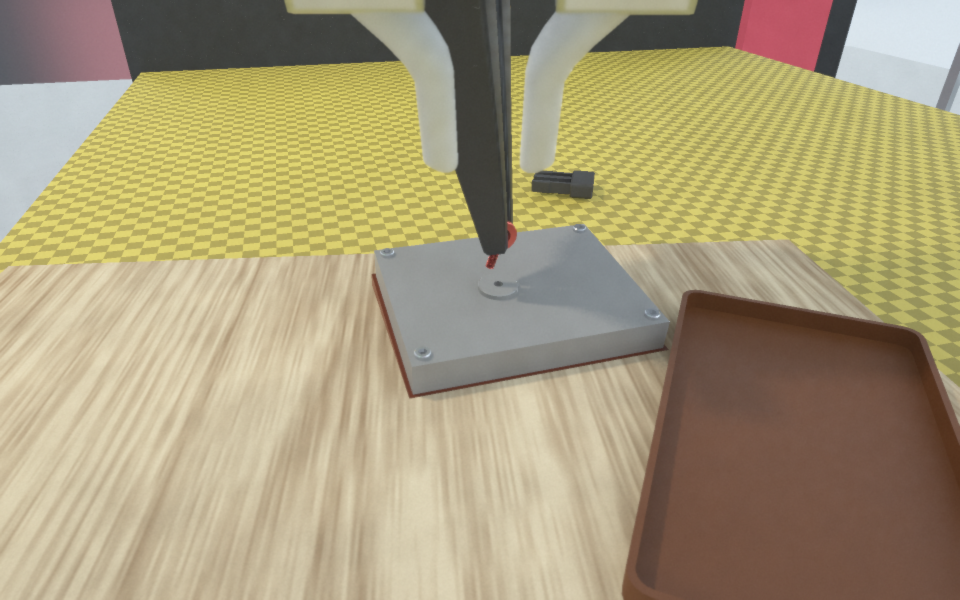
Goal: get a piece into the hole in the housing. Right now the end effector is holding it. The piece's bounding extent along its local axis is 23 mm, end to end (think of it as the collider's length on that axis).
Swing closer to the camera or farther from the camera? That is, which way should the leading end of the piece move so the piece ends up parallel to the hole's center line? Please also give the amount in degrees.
Can't tell exactly from this view: probably between 14° closer and 18° farther. A closer look or another angle would help.
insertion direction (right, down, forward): [-0.03, 0.81, 0.59]
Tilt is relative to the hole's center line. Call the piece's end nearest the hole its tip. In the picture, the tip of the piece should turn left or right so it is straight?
right
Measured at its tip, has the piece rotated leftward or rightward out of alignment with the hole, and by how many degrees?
Leftward, 16°
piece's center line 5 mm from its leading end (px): [493, 257]
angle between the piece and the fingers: 29°
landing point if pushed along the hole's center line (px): [488, 282]
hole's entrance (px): [498, 283]
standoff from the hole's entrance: 8 mm
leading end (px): [489, 267]
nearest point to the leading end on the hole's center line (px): [499, 268]
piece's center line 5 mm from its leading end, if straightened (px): [489, 257]
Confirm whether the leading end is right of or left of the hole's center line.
left
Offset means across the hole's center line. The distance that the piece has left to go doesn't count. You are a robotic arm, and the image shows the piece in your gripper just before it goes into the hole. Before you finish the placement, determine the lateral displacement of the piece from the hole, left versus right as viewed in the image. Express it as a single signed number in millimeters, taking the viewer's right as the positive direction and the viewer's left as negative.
-4 mm
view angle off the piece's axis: 67°
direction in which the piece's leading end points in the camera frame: [-0.32, 0.84, 0.44]
